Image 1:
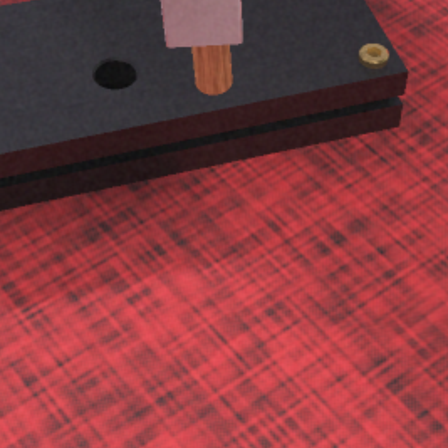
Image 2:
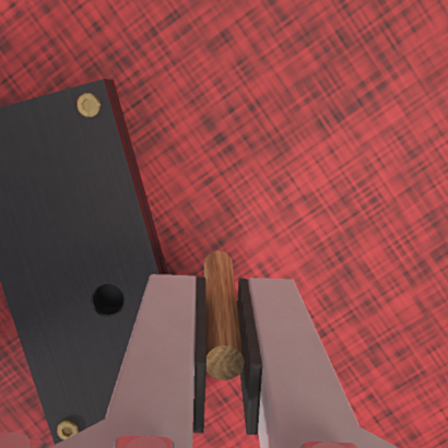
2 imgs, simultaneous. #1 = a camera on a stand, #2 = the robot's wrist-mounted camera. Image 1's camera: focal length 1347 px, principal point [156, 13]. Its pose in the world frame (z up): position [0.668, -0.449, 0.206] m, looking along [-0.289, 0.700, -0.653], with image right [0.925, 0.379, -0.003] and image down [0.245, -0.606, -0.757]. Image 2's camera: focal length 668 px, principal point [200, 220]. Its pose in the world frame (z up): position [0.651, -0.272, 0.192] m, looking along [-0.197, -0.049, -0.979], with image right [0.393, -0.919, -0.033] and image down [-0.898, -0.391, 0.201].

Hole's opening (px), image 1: [115, 73]
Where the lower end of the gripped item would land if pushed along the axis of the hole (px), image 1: [210, 184]
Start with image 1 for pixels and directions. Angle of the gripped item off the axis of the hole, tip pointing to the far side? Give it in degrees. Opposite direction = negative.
+2
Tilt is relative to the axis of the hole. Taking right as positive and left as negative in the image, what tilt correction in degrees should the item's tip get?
-5°
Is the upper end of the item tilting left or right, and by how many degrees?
Left, 5 degrees
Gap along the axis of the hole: 26.6 mm
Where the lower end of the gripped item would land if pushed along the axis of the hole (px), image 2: [218, 237]
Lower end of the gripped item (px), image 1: [213, 81]
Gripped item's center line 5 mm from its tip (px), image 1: [212, 61]
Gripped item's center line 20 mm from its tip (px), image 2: [220, 298]
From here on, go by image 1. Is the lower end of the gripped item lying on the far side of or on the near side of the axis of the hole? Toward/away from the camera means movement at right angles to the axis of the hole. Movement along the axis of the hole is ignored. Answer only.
Near side
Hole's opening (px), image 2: [107, 300]
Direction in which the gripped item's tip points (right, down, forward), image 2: [0.00, -0.29, 0.96]
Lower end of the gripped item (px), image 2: [218, 264]
